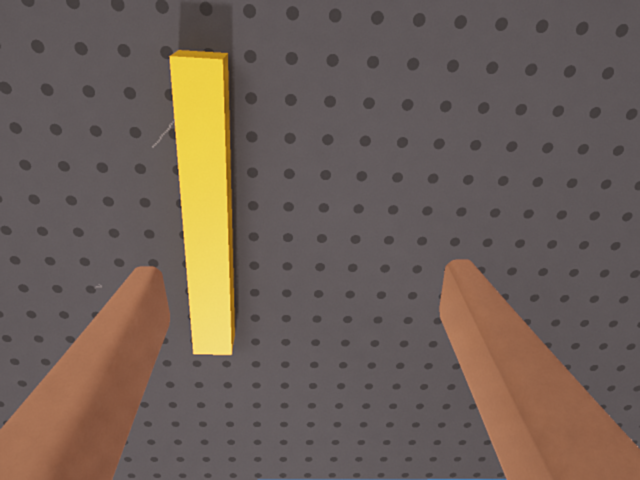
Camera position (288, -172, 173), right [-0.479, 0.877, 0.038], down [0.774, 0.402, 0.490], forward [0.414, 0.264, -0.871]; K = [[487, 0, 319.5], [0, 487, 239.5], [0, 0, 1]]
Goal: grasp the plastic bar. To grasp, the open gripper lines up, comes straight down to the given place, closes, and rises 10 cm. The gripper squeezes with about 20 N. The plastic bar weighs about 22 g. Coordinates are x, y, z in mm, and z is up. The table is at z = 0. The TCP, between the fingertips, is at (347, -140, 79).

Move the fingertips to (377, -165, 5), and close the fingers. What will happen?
It's held firmly, and lifts cleanly.
